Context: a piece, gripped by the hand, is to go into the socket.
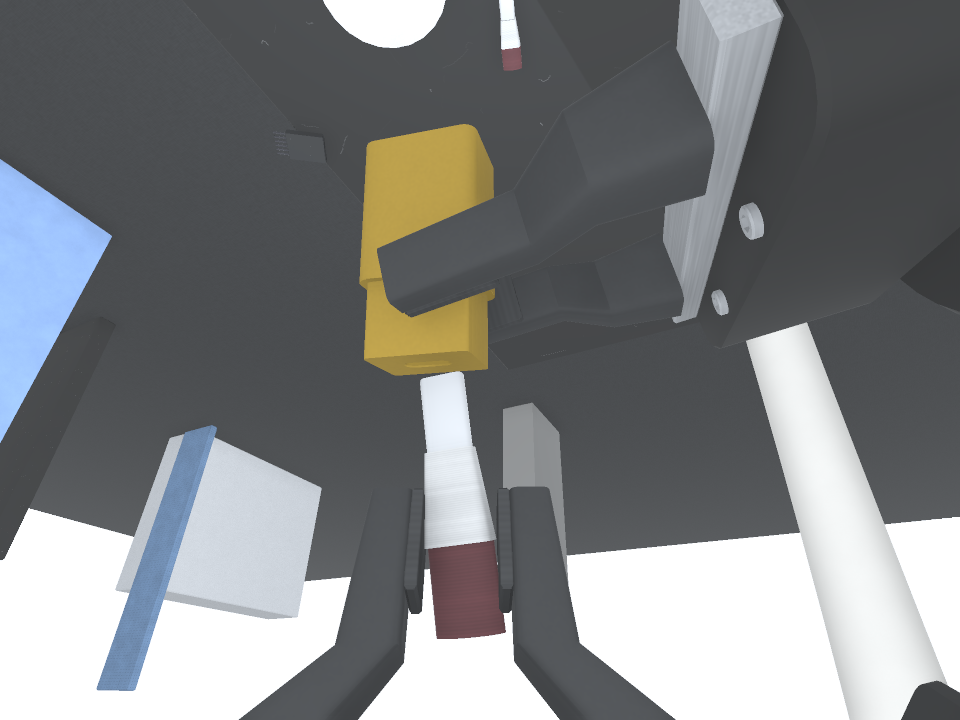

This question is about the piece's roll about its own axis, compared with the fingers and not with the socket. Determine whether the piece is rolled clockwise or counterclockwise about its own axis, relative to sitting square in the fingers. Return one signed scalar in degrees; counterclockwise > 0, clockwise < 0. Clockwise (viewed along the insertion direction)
17

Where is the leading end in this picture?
(441, 376)

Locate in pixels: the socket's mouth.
(428, 364)

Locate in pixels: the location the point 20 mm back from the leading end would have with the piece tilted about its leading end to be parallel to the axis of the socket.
(440, 486)

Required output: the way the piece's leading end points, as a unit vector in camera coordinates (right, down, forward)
[-0.13, -0.95, 0.28]

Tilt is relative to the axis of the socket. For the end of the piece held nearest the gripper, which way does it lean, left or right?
right

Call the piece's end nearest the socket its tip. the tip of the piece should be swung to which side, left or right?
right

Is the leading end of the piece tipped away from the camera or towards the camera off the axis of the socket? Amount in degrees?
2 degrees away

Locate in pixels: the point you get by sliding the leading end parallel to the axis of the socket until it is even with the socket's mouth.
(441, 363)

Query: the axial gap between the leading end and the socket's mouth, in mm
2.6
